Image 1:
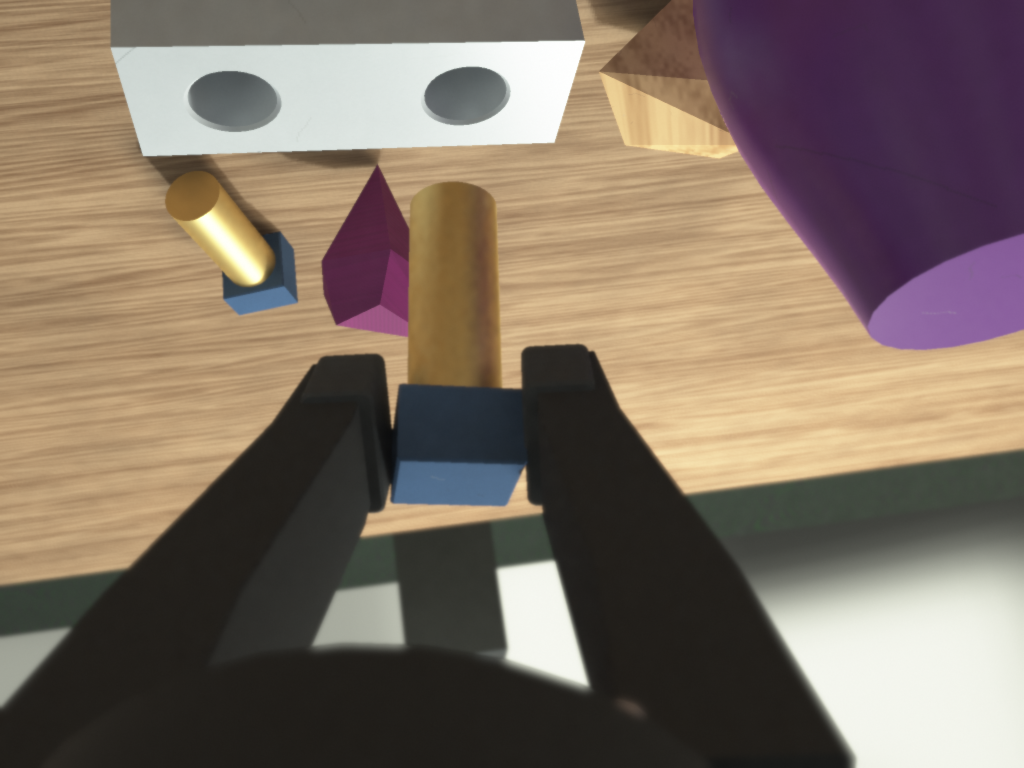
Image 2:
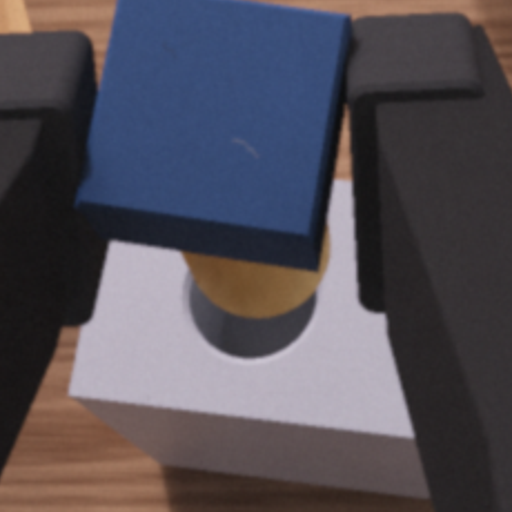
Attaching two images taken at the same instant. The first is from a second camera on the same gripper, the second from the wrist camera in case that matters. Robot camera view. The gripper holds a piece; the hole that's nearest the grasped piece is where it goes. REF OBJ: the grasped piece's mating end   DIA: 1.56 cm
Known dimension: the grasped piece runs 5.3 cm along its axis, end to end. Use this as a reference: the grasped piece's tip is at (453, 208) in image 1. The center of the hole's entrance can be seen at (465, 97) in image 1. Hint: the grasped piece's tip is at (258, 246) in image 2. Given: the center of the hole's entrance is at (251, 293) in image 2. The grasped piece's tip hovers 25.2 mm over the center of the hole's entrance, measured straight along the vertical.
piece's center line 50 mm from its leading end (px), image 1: (455, 467)
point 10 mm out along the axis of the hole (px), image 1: (472, 140)
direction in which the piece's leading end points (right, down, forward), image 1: [-0.03, -0.89, 0.45]
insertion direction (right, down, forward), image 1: [-0.15, -0.92, 0.38]
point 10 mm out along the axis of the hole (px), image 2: (235, 271)
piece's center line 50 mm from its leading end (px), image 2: (217, 118)
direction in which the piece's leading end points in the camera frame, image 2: [0.03, 0.29, 0.96]
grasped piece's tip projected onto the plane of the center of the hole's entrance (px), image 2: (296, 304)
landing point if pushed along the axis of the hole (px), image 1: (436, 95)
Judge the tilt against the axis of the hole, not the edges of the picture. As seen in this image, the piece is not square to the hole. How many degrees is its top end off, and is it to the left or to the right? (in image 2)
6.6 degrees, to the right
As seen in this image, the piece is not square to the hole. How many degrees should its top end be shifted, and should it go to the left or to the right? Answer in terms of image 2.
6.6 degrees, to the left
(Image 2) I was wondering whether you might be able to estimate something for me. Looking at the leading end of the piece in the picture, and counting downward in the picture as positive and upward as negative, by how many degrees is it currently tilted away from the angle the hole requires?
-4.1°
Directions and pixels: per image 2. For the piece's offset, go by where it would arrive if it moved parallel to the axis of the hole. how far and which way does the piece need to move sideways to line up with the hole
5.5 mm left
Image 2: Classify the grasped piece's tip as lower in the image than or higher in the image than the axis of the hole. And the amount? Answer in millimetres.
lower, 1.6 mm
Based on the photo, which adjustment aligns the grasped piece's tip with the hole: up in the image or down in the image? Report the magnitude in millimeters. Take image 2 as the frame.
up, 1.6 mm
